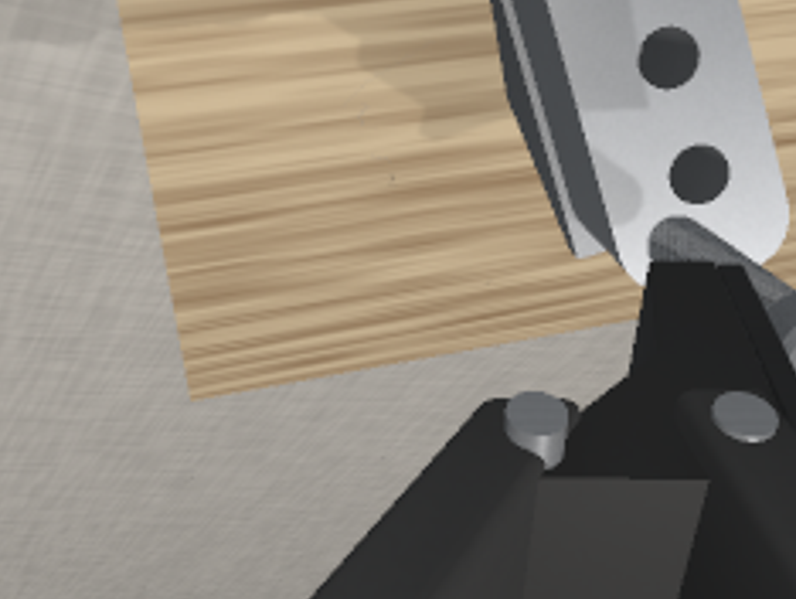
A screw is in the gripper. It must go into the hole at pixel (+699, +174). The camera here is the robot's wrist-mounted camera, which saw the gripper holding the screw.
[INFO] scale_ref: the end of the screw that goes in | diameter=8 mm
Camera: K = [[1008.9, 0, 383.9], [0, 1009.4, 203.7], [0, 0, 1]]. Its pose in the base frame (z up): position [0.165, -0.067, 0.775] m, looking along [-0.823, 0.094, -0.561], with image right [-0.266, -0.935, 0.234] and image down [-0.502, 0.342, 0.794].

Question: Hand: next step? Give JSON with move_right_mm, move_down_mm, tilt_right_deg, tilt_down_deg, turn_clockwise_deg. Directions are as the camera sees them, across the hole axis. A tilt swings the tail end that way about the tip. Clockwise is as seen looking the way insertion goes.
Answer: {"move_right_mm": 5.3, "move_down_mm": -7.7, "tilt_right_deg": 0, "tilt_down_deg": 0, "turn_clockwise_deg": 0}

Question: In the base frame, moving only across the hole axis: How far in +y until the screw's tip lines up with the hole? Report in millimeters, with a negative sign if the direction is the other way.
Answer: -8

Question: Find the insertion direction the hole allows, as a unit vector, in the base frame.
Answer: [-0.69, 0.05, -0.72]

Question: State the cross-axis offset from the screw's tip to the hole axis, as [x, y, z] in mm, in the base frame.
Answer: [3.6, -7.7, -3.9]

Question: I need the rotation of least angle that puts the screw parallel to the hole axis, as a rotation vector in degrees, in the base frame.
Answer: [0, 0, 0]
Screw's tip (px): [675, 243]
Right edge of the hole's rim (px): [729, 174]
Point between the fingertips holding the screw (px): [782, 348]
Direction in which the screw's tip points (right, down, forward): [-0.03, -0.21, 0.98]
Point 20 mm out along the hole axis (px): [755, 205]
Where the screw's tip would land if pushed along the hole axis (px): [657, 229]
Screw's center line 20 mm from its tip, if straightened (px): [731, 288]
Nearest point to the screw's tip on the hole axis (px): [719, 186]
